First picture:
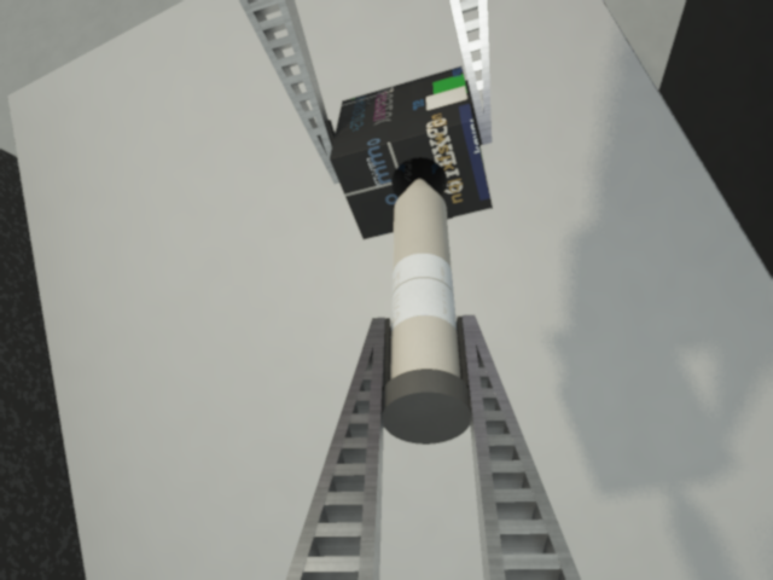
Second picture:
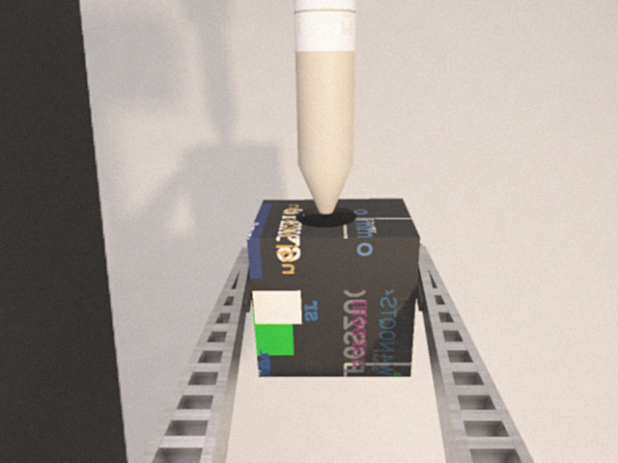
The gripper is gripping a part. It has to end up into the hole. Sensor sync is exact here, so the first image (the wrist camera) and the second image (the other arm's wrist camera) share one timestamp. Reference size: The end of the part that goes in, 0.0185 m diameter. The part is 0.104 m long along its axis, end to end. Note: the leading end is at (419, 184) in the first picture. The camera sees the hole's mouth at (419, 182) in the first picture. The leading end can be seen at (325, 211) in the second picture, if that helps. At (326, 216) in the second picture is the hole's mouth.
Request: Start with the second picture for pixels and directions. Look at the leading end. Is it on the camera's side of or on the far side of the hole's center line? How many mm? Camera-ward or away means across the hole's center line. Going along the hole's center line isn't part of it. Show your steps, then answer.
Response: The second picture: leading end at (325, 211), hole at (326, 216)
The first picture: leading end at (419, 184), hole at (419, 182)
Let g be the gap along the axis, d the offset away from the second picture's camera, and s the offset to the right in the second picture
s ≈ 0.0 mm
In the second picture it looks 1.6 mm out along the axis: 0.94 g + 0.35 d = 1.6
In the first picture it looks 0.7 mm out along the axis: 0.5 g + 0.84 d + 0.23 s = 0.7
Solving: g = 1.8 mm, d = -0.2 mm
=> 0.2 mm to the camera's side

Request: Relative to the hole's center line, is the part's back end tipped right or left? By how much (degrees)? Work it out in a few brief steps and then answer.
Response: Leading end at (325, 211)
50 mm back along its center line: (325, 57)
If it were straight, that would be at (323, 57)
The difference has a component of 1.6 px right
At about 3.26 px/mm, that's 1.6 / 3.26 = 0.5 mm
Its back end leans asin(0.5 / 50) = 1° that way, so its leading end points left
=> 1° right

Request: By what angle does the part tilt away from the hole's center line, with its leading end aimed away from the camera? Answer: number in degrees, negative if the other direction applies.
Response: -3
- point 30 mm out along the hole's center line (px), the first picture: (420, 227)
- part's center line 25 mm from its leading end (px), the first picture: (420, 224)
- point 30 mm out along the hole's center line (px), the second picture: (324, 129)
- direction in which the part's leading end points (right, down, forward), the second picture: [0.01, 0.94, 0.34]
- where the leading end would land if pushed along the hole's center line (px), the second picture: (326, 216)
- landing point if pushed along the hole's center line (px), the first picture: (419, 182)

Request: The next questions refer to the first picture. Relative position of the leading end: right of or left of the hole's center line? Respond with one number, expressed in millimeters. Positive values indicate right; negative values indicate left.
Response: 0.0
